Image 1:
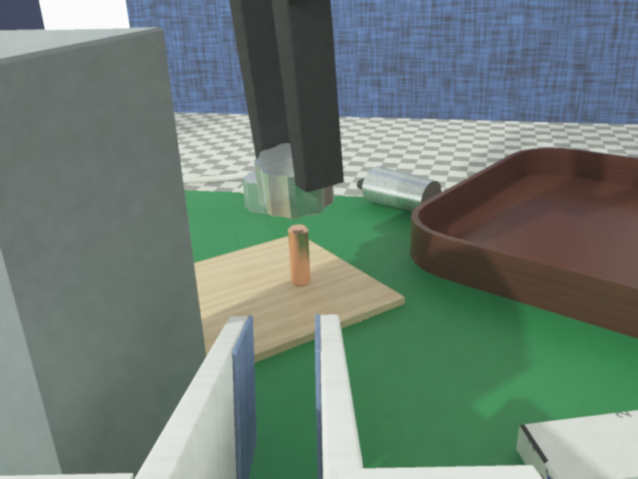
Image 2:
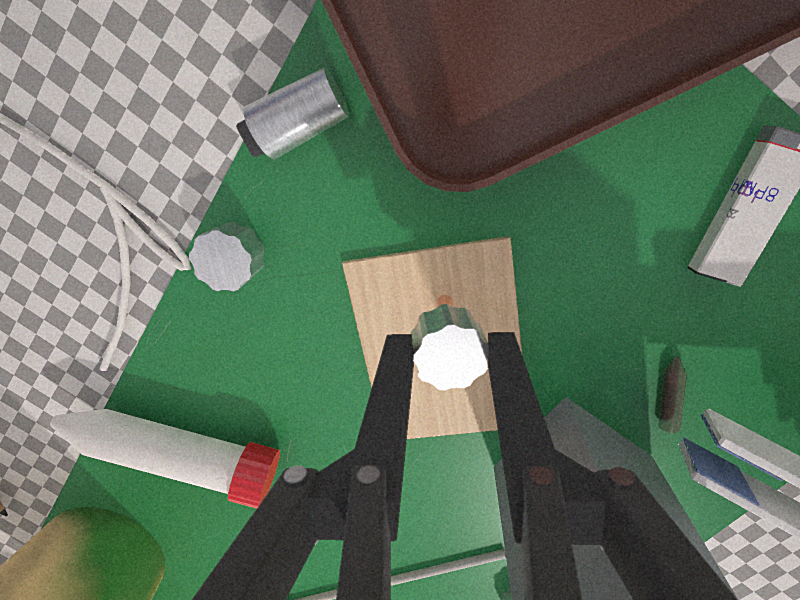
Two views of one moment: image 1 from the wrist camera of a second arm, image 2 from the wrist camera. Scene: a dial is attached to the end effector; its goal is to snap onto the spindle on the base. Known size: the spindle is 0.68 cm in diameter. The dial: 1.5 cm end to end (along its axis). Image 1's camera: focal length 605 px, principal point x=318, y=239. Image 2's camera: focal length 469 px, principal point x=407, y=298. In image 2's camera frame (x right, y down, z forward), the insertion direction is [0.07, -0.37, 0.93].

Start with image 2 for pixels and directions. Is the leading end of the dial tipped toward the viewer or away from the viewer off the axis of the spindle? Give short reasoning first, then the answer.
If it were straight, the dial would be seen about 26° from end-on
It's seen about 32° from end-on
Its back end leans 32 - 26 = 6° away from the viewer, so its leading end points toward the viewer
So: Toward

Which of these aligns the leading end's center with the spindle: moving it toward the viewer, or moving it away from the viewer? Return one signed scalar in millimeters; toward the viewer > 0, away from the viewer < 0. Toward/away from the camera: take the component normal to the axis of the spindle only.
0.0

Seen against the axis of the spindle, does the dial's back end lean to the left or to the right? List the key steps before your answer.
Leading end at x=445, y=335
10 mm back along its center line: x=450, y=351
If it were straight, that would be at x=445, y=348
The difference has a component of 4.4 px to the right
At about 3.1 px/mm, that's 4.4 / 3.1 = 1.4 mm
Its back end leans asin(1.4 / 10) = 8° that way, so its leading end points to the left
So: Right

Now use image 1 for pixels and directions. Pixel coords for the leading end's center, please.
x=296, y=199

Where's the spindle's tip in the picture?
x=297, y=227

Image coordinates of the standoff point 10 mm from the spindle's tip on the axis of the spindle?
x=296, y=198

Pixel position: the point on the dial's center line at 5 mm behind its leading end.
x=295, y=185

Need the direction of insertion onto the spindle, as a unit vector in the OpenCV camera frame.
[0.04, 0.91, 0.40]

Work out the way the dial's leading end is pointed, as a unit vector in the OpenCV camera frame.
[0.05, 0.83, 0.55]

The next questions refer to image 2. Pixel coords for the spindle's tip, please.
x=445, y=323

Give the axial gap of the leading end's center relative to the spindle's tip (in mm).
9.8 mm

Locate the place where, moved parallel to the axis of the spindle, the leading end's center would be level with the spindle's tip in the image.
x=445, y=323

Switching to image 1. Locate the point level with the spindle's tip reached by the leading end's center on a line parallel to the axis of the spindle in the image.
x=298, y=227

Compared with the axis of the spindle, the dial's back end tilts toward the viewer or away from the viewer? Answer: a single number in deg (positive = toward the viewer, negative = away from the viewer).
9
